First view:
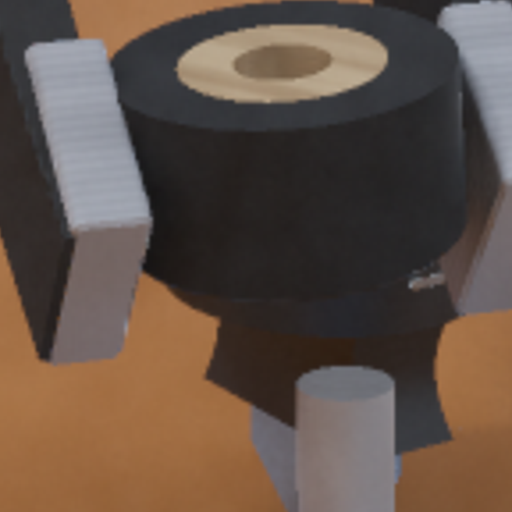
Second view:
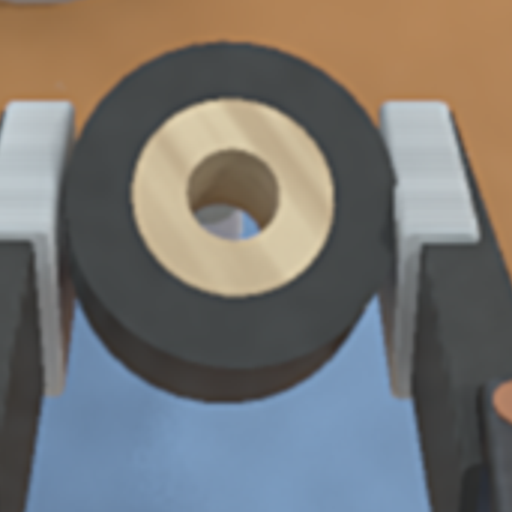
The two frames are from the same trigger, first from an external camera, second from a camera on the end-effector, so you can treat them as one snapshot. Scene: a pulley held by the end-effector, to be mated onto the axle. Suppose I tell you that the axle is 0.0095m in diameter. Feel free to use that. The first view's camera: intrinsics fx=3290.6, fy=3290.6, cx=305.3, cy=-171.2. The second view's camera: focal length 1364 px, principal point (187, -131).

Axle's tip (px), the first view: (345, 383)
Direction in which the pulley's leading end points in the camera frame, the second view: [-0.05, 0.54, 0.84]
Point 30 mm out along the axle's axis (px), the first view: (342, 82)
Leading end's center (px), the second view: (220, 246)
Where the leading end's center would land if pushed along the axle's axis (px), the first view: (294, 351)
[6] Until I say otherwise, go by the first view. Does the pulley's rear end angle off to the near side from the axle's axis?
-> Yes
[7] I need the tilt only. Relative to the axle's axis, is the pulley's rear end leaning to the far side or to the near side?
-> Near side
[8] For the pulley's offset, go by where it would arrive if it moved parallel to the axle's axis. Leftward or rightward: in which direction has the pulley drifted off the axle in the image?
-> Leftward
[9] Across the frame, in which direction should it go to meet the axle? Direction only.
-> right
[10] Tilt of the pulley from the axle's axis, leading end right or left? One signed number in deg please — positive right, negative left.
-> 3
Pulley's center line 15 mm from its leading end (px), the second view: (231, 202)
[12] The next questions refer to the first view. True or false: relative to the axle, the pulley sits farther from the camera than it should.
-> True
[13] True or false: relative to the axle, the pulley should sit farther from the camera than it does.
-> False
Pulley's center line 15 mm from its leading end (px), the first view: (284, 88)
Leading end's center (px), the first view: (293, 230)
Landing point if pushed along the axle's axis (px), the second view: (221, 269)
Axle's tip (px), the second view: (205, 187)
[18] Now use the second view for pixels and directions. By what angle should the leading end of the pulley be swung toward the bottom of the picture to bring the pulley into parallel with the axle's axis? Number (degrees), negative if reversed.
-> -5
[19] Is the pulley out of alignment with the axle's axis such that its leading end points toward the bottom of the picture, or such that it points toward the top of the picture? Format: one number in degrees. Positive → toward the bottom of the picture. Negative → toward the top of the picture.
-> 5
